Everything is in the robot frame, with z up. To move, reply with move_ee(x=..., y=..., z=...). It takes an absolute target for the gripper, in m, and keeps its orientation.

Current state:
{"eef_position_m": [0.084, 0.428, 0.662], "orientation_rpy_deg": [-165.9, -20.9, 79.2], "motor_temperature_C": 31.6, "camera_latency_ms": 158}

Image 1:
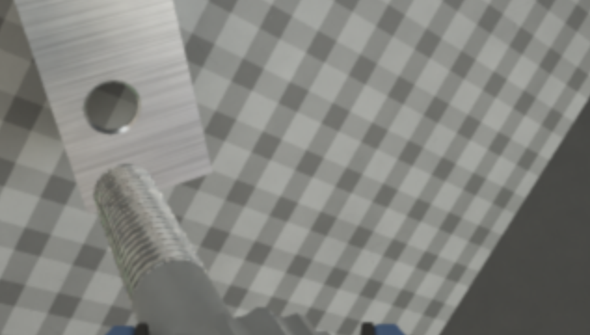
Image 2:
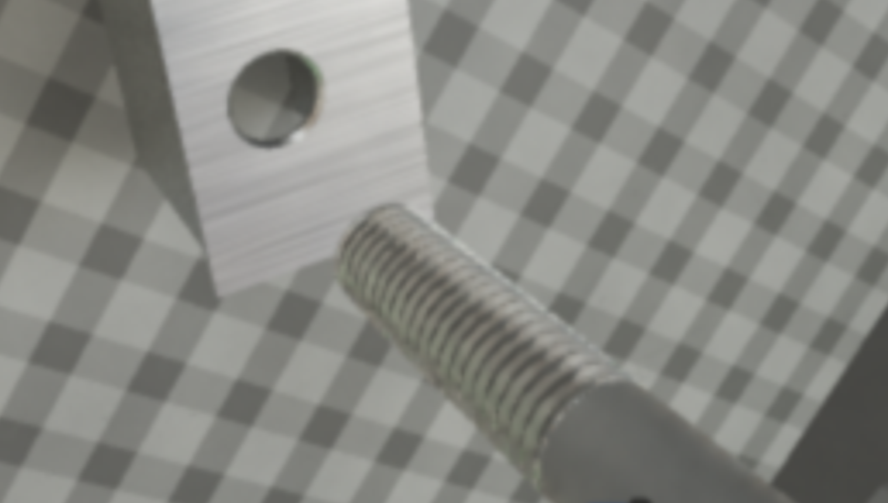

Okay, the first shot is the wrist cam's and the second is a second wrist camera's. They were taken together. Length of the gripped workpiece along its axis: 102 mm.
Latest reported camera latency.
158 ms

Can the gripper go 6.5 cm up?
move_ee(x=0.084, y=0.428, z=0.727)

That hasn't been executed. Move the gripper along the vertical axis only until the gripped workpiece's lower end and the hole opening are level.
move_ee(x=0.084, y=0.428, z=0.603)
